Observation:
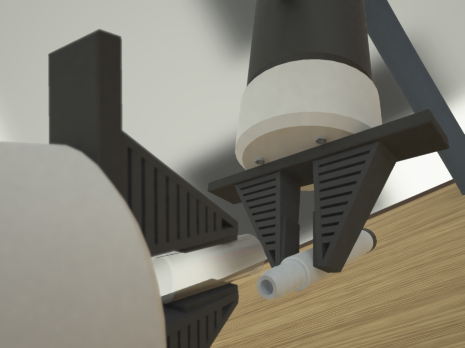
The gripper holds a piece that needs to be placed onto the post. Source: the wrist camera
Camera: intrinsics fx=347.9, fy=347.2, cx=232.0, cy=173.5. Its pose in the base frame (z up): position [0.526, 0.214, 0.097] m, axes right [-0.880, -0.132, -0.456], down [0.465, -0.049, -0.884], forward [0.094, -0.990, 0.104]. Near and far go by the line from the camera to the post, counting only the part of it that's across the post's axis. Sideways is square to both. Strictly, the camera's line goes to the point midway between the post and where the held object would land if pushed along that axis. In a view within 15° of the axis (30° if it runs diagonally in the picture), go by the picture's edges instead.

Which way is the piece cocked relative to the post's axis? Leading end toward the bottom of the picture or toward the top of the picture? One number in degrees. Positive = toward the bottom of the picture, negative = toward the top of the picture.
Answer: 3
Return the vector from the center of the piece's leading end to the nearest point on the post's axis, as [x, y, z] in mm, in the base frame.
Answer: [1.0, 2.3, -12.5]
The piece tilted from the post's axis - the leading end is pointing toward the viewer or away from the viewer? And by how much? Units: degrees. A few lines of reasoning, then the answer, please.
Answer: If it were straight, the piece would be seen about 38° from end-on
It's seen about 44° from end-on
Its back end leans 44 - 38 = 6° away from the viewer, so its leading end points toward the viewer
=> Toward, 6°
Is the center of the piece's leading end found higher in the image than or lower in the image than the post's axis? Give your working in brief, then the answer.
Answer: Leading end at (249, 254), post at (266, 287)
Gap along the axis ≈ 2.1 mm
Pushed straight on, it lands at (253, 253)
Its miss has a component of 36.9 px toward the top of the picture
Scale that way ≈ 2.88 px/mm
Offset = 36.9 / 2.88 = 12.8 mm
=> Higher
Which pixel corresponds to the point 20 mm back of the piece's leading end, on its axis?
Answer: (207, 264)
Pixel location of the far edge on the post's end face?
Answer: (257, 290)
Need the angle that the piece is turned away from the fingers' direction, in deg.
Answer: 6°
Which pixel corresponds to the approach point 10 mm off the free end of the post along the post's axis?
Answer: (250, 295)
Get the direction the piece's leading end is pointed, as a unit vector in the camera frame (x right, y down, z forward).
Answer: [0.70, -0.01, 0.71]
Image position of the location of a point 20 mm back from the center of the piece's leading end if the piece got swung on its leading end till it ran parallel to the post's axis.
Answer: (213, 266)
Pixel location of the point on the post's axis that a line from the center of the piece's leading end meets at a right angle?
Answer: (263, 288)
